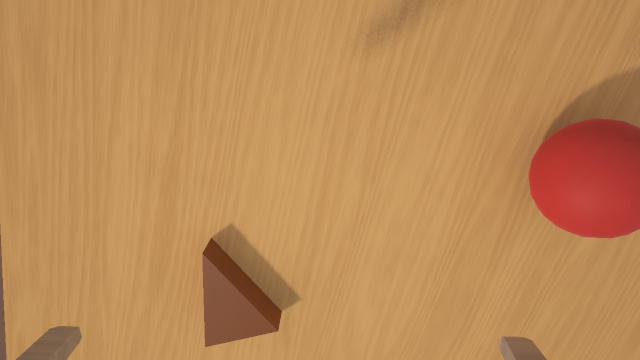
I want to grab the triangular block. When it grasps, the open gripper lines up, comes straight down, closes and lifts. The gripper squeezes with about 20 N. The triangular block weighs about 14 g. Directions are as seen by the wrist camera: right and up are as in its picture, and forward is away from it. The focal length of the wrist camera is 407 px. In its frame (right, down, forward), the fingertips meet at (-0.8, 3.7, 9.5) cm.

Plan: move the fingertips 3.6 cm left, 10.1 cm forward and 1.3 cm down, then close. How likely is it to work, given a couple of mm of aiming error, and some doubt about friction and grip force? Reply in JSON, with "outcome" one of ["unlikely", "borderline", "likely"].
{"outcome": "borderline"}

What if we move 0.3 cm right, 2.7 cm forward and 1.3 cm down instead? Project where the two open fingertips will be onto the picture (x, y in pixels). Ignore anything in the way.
(143, 342) and (470, 351)

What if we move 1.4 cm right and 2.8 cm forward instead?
(180, 297) and (506, 304)
